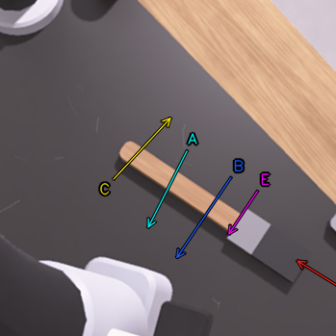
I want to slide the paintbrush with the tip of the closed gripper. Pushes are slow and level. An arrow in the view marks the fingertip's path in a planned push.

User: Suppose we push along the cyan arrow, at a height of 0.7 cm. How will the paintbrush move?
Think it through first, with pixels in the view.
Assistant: The push goes from (187, 150) to (148, 227).
In the view, it goes mostly down.
The center of mass is at (223, 215).
The push's line passes left of the center of mass.
Pushing down, left of the center of mass, turns it counterclockwise.
Answer: It slides, and turns counterclockwise by about 35° (seen from above).
